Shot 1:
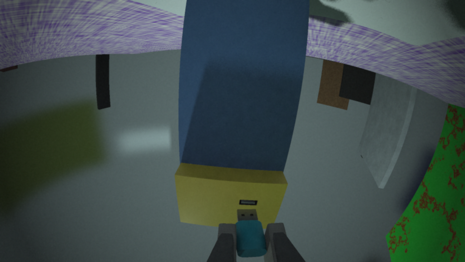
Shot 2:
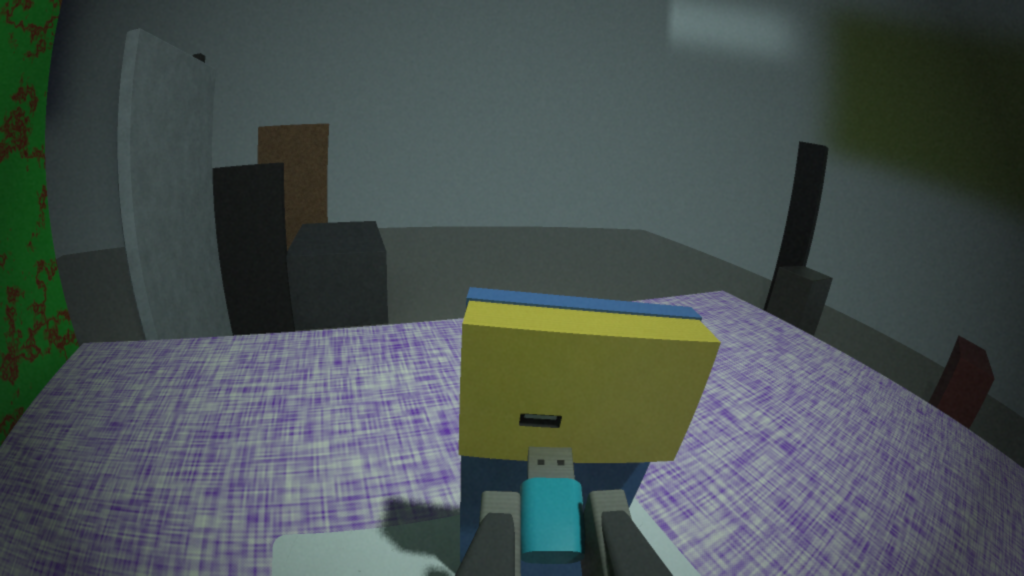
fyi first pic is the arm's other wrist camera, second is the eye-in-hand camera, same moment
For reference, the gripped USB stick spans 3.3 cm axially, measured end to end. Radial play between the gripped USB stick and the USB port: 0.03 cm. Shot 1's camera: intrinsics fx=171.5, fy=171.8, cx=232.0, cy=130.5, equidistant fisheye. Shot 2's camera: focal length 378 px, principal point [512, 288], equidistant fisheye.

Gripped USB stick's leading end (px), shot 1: [246, 211]
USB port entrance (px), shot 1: [248, 202]
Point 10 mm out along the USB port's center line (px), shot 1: [249, 213]
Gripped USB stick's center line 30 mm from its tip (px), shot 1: [251, 248]
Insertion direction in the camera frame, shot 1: [0.01, -0.35, 0.94]
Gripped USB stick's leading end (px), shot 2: [549, 451]
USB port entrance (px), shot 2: [540, 420]
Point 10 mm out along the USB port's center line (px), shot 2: [542, 443]
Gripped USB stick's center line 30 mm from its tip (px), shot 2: [552, 547]
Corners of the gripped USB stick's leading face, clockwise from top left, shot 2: [528, 445], [571, 447], [569, 457], [527, 455]
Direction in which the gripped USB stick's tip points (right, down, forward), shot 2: [0.05, -0.43, 0.90]
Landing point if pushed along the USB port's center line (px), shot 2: [547, 426]
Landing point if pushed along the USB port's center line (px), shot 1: [245, 200]

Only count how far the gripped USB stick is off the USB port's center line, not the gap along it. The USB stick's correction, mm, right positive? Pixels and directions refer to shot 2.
-1.8 mm

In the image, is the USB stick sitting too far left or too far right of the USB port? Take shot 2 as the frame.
Right

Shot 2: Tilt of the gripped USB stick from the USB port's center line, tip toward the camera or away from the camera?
Toward

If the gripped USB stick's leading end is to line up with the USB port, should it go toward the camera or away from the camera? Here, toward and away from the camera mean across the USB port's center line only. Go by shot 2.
Toward

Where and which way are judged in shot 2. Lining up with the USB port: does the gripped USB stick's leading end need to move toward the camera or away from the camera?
Toward

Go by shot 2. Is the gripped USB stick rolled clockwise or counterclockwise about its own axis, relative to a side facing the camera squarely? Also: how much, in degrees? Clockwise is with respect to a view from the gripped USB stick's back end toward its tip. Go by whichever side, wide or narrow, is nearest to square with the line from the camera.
Clockwise, 7°

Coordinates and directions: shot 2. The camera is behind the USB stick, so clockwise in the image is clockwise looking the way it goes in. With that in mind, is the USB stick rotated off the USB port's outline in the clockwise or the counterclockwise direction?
It's rotated off in the counterclockwise direction.

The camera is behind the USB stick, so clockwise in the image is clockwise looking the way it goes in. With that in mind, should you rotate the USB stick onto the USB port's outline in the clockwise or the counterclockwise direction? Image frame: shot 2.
Rotate it in the clockwise direction.

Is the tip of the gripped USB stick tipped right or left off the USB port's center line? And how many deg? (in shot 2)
Right, 3°

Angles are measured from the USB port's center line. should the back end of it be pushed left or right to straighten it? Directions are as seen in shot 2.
right
